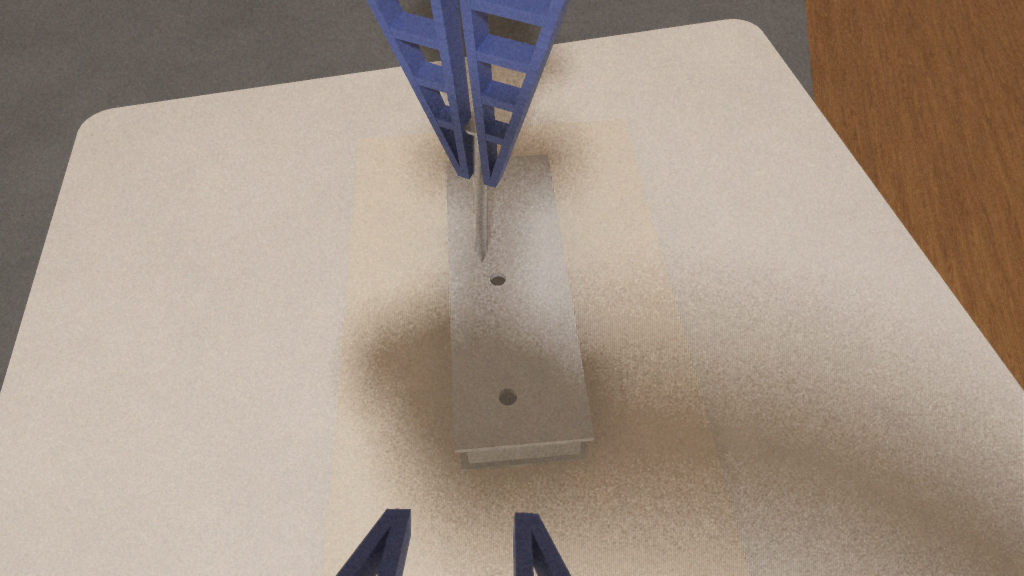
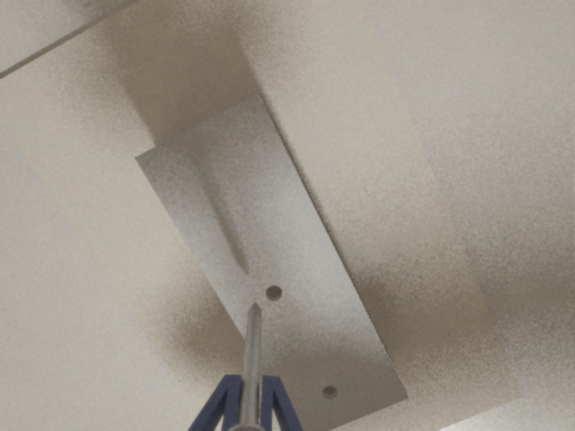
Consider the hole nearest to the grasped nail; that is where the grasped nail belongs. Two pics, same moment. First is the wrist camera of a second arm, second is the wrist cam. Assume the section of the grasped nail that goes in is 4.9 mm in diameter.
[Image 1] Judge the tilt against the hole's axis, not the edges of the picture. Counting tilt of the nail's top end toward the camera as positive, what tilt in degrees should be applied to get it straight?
2°
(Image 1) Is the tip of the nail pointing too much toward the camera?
Yes
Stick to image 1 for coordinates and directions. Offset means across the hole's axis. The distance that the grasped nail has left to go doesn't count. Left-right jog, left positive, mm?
-5.9 mm
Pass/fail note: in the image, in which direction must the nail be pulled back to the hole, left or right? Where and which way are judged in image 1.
Right
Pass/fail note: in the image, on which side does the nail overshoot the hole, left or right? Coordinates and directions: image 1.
Left
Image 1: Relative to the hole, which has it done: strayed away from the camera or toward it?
away
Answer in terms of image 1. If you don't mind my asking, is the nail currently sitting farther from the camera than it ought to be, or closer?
farther
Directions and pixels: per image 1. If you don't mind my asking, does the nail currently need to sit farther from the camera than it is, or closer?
closer
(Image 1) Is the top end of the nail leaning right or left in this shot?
Right.
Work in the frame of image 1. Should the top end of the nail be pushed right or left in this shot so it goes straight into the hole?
Left.
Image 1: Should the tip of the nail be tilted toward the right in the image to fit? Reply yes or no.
yes
